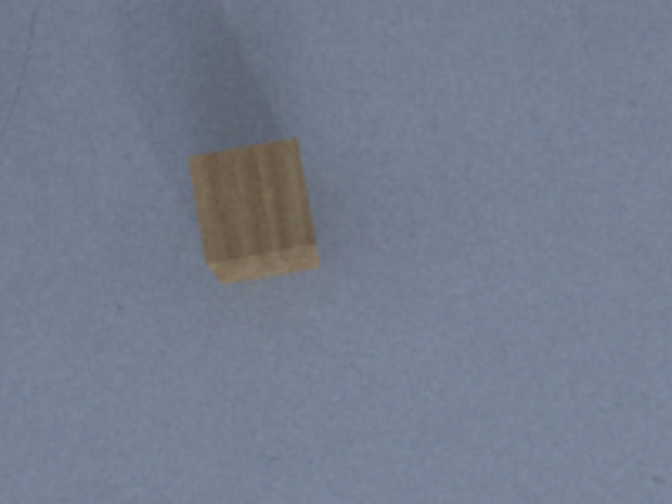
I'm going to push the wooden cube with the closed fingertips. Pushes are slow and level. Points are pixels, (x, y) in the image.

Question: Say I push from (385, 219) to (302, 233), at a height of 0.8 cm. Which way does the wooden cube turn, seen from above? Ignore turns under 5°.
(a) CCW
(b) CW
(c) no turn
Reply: b
